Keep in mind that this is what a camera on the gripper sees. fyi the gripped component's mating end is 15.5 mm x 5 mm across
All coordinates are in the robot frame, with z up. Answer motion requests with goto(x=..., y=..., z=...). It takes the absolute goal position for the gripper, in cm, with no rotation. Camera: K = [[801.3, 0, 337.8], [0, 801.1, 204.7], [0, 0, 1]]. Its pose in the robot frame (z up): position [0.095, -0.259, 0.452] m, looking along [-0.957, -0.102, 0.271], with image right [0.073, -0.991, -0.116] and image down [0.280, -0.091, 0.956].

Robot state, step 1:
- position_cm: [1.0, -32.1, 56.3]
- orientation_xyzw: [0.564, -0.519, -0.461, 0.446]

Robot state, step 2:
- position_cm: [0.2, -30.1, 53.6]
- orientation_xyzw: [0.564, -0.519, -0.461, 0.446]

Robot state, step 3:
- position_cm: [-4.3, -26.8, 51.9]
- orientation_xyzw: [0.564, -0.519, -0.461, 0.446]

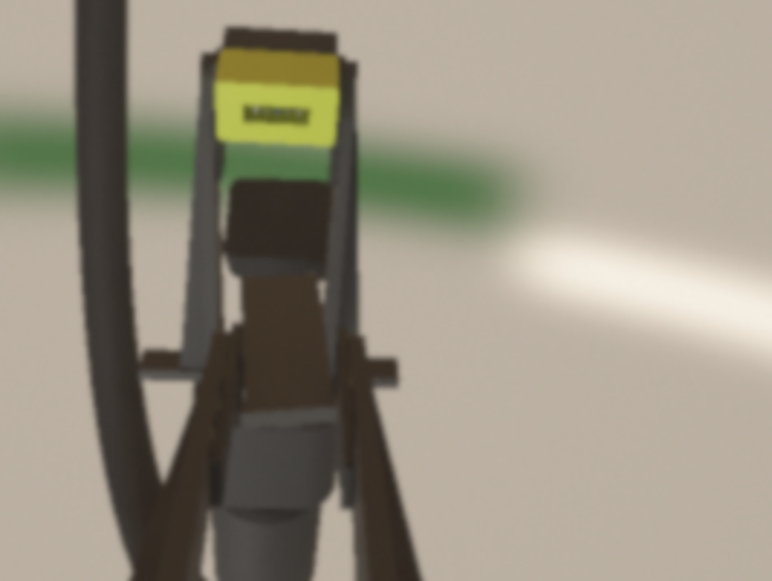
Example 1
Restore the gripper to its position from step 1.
goto(x=1.0, y=-32.1, z=56.3)
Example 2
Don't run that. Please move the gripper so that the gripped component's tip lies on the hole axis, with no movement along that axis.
goto(x=-4.3, y=-26.5, z=51.9)
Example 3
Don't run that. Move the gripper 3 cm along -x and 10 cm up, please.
goto(x=-7.3, y=-26.8, z=61.9)
